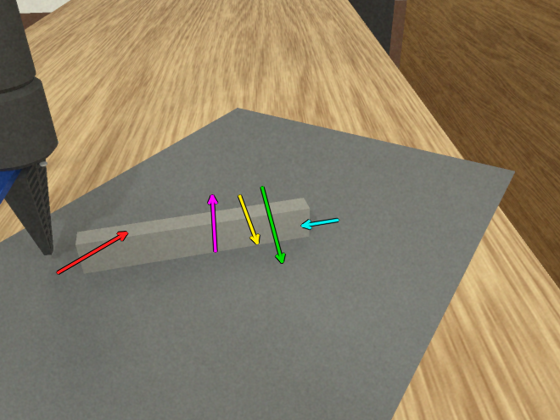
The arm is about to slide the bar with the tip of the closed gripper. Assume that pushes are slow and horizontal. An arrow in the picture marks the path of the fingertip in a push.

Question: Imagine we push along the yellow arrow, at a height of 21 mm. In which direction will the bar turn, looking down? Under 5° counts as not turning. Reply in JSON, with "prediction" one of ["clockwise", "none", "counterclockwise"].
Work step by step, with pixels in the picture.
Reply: The push goes from [239, 196] to [257, 242].
In the picture, it goes mostly down.
The center of mass is at [197, 234]. Projected to the push's height, it's at [196, 227].
The push's line passes right of the center of mass.
Pushing down, right of the center of mass, turns it clockwise.
Answer: {"prediction": "clockwise"}
